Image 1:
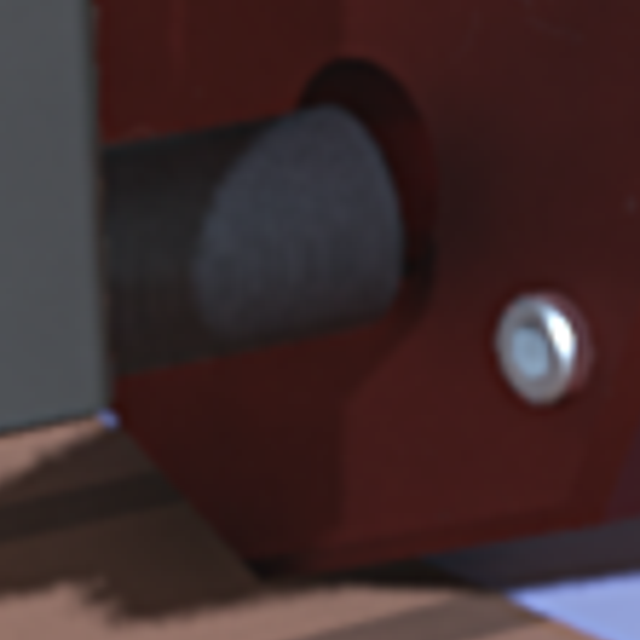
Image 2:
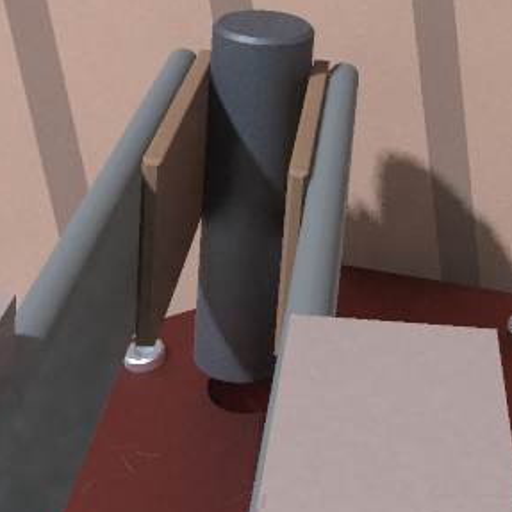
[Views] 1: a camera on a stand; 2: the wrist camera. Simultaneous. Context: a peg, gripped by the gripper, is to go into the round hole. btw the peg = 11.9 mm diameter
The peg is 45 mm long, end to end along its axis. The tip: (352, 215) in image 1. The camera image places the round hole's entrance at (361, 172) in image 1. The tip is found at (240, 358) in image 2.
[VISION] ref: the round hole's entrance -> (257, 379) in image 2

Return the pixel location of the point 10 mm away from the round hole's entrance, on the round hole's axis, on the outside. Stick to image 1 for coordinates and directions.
(212, 196)
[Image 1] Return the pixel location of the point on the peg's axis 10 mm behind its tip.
(185, 246)
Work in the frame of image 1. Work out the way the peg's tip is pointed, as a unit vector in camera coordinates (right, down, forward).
[0.92, -0.14, 0.35]
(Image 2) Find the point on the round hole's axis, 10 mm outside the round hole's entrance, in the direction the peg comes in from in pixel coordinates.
(248, 313)
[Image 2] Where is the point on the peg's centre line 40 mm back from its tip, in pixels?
(261, 64)
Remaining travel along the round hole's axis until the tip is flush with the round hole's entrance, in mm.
2.2 mm
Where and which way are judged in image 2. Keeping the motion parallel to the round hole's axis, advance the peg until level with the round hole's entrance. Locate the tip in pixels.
(242, 372)
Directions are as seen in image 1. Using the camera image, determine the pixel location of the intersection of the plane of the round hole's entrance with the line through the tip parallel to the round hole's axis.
(385, 210)
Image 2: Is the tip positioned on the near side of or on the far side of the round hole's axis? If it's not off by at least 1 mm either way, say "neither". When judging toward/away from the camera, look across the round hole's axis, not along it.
Far side
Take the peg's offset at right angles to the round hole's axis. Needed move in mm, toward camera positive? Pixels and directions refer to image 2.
2.0 mm
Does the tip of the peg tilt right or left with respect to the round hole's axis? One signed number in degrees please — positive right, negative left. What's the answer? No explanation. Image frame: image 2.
-10
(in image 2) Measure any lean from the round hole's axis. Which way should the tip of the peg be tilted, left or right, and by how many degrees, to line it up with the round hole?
Right, 10 degrees
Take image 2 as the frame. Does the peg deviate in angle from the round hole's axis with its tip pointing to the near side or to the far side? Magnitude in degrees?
Near side, 2°
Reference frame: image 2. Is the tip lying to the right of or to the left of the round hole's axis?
Left
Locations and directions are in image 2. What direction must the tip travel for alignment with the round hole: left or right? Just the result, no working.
Right
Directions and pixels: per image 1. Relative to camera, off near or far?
Near
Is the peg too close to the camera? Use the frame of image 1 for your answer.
Yes.
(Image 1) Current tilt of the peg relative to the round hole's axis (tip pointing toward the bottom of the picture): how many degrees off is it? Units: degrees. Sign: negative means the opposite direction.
-1
